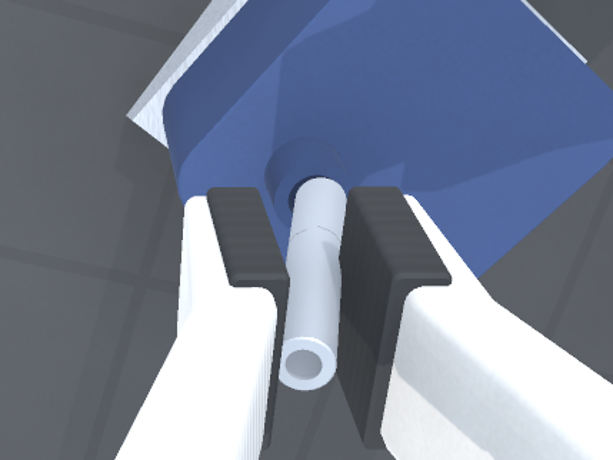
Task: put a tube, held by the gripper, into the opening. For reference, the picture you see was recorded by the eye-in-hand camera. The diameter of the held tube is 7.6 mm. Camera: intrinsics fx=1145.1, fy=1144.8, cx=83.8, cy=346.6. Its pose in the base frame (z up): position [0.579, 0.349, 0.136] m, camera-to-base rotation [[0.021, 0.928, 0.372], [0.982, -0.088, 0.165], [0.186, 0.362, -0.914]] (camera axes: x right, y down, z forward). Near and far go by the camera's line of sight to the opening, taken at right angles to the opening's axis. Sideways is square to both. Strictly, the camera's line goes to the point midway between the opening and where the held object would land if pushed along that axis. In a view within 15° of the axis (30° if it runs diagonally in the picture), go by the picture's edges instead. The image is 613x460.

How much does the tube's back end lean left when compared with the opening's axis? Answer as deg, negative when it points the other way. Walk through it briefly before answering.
Tip at (320, 200)
30 mm back along its center line: (310, 297)
If it were straight, that would be at (366, 302)
The difference has a component of 49.2 px left
At about 7.84 px/mm, that's 49.2 / 7.84 = 6.3 mm
Its back end leans asin(6.3 / 30) = 12° that way, so its tip points right
Answer: 12

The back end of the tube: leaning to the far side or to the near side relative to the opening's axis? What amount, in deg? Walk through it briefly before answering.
Tip at (320, 200)
30 mm back along its center line: (310, 297)
If it were straight, that would be at (366, 302)
The difference has a component of 22.6 px to the near side
At about 6.39 px/mm, that's 22.6 / 6.39 = 3.5 mm
Its back end leans asin(3.5 / 30) = 7° that way, so its tip points to the far side
Answer: Near side, 7 degrees

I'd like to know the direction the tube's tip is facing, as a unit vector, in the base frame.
[-0.18, 0.39, -0.90]

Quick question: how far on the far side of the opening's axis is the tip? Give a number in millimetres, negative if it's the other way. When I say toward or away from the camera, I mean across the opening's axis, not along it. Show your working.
Tip at (320, 200), opening at (314, 199)
Gap along the axis ≈ 3.7 mm
Pushed straight in, it lands at (315, 190)
Its miss has a component of 7.2 px to the near side
Scale that way ≈ 5.66 px/mm
Offset = 7.2 / 5.66 = 1.3 mm
Answer: -1.3

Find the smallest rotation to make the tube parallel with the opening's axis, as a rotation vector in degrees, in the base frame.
[-14, 0, 3]

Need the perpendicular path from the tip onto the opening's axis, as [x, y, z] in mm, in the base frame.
[1.5, -0.1, -0.3]
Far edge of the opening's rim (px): (323, 219)
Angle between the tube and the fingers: 14 degrees
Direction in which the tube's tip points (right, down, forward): [0.21, -0.53, 0.82]
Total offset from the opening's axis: 1.5 mm
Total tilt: 14 degrees
